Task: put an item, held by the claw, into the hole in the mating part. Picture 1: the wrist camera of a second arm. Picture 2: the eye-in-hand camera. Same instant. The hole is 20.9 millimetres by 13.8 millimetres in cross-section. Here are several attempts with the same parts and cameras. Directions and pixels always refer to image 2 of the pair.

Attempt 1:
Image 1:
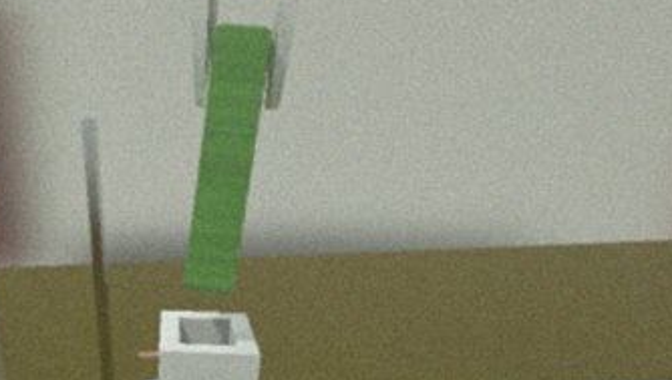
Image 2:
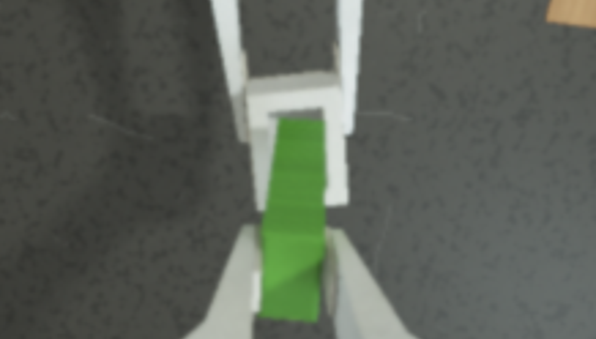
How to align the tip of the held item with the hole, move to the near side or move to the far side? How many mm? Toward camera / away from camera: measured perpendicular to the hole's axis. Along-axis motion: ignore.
far side, 2.4 mm

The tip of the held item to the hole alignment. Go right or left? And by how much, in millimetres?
left, 0.4 mm

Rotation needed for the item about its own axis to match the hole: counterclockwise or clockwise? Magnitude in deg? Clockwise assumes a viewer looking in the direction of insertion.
counterclockwise, 8°
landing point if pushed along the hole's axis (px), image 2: x=297, y=141
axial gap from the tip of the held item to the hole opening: 11.3 mm

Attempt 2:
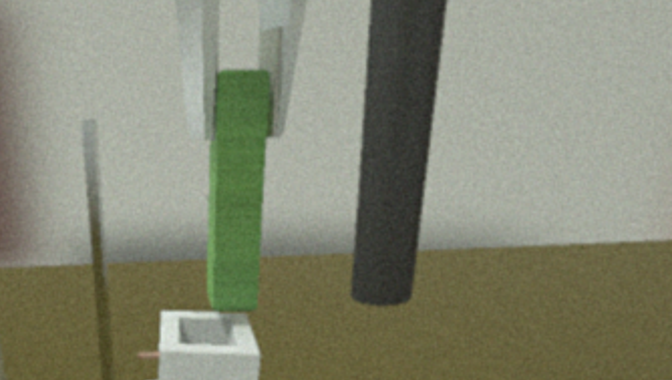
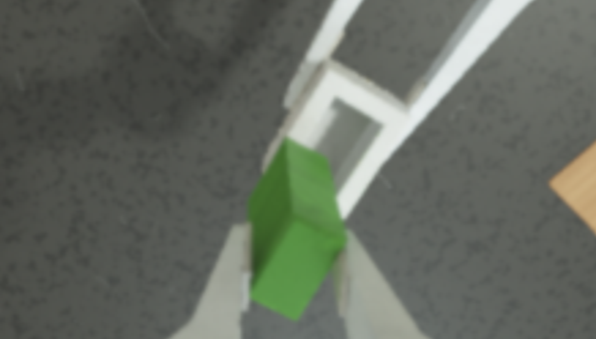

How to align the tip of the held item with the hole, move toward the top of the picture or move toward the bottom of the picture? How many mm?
up, 6.8 mm

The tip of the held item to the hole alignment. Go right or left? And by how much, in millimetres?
right, 11.4 mm

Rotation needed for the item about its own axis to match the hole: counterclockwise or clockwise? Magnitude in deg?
clockwise, 2°
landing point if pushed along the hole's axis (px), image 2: x=287, y=173
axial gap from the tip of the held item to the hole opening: 4.1 mm
